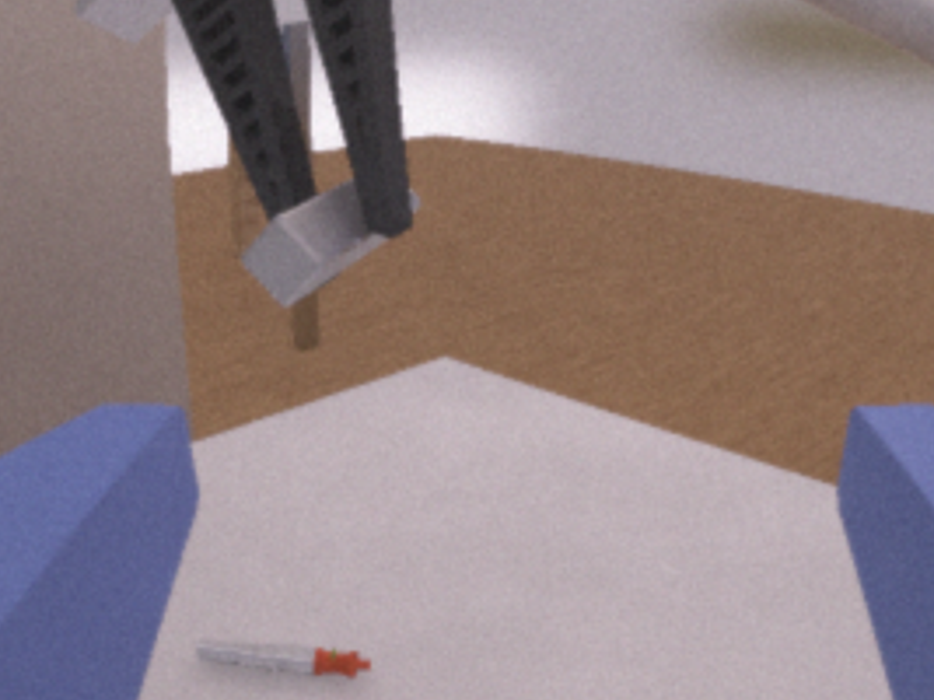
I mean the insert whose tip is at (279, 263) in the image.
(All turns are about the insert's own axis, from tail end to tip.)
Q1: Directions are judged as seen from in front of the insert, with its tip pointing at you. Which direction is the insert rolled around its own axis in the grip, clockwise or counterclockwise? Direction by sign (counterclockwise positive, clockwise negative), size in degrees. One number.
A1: 12
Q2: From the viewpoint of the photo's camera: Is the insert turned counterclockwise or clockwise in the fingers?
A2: counterclockwise
